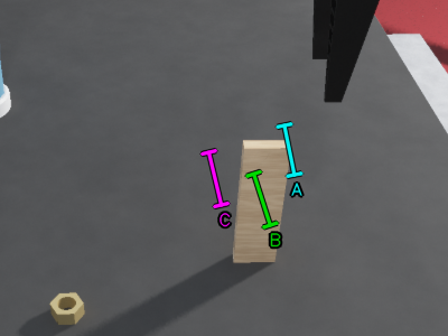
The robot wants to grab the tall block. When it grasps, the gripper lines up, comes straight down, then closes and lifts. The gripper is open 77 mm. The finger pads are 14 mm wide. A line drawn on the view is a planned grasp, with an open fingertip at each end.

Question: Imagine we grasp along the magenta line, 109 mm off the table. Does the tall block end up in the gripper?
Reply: No
